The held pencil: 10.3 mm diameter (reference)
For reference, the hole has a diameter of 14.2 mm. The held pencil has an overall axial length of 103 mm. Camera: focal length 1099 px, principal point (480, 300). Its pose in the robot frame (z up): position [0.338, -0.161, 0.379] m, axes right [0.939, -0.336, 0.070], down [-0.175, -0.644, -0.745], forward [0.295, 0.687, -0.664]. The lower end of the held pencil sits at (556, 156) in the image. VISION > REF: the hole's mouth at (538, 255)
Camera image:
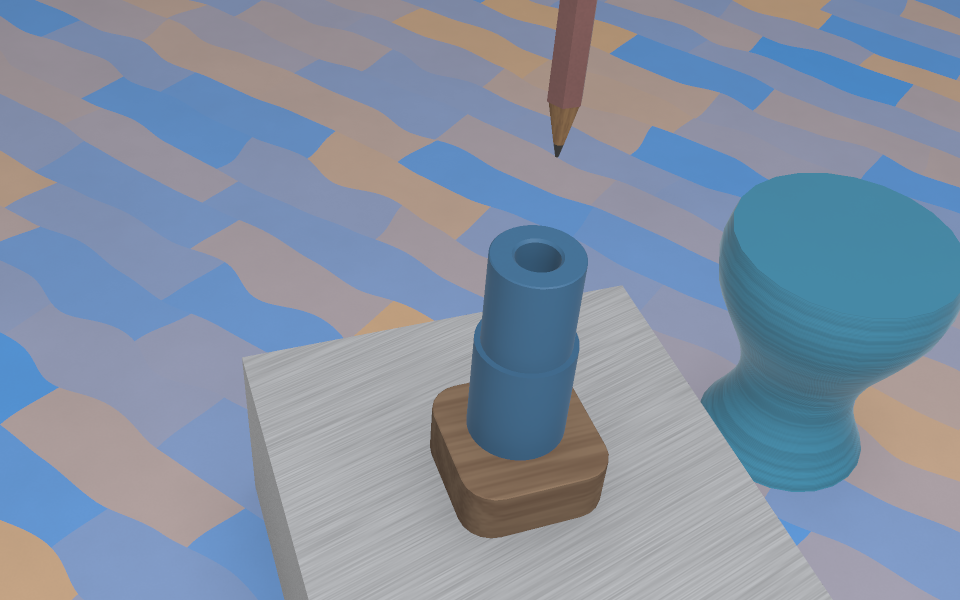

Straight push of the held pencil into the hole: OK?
Yes. It's lined up and straight, so guide it straight in.

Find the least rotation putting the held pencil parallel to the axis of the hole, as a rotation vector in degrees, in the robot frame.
[0, 0, 0]

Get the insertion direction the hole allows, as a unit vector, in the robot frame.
[0.00, 0.00, -1.00]

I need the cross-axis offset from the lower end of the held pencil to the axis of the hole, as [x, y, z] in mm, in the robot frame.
[-0.8, 1.4, 0.0]
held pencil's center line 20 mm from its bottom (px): (565, 93)
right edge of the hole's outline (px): (562, 258)
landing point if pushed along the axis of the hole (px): (542, 257)
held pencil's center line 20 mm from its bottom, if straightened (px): (565, 93)
